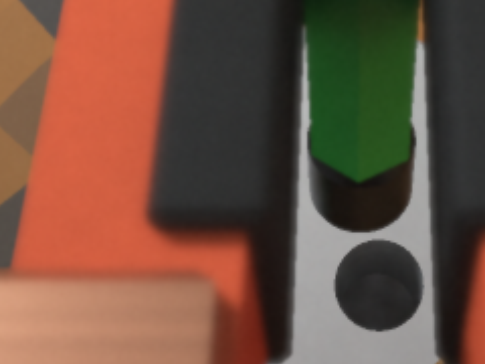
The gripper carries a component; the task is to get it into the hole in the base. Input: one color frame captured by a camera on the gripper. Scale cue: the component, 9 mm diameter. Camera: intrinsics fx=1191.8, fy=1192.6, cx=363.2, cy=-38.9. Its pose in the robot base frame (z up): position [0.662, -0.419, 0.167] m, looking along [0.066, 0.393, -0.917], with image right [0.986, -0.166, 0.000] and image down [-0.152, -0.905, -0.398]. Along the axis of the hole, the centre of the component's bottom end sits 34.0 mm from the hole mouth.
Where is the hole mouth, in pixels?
[379, 284]
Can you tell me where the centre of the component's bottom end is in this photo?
[360, 190]
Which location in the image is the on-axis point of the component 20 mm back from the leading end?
[362, 63]
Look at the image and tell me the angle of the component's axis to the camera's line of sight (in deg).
27.9°
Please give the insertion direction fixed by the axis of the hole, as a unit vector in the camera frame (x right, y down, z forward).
[0.00, 0.40, 0.92]
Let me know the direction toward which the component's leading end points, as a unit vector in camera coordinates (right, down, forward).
[-0.01, 0.63, 0.78]
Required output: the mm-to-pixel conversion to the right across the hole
8.8
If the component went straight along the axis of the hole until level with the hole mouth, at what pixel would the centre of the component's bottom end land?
[361, 257]
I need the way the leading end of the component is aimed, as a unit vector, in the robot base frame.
[-0.05, -0.26, -0.96]
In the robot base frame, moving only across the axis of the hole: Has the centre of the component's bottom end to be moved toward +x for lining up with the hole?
yes
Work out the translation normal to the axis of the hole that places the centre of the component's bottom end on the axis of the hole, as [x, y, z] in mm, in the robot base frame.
[1.5, -3.4, 0.0]
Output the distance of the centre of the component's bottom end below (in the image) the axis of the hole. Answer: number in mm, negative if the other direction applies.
-3.1
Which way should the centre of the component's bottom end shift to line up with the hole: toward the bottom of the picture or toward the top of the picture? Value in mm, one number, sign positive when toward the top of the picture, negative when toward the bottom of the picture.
-3.1
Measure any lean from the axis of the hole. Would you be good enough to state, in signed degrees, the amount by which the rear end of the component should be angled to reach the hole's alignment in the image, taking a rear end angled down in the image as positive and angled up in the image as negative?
+15.3°
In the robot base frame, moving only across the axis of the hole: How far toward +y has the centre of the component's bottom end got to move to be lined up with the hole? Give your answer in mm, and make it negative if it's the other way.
-3.4
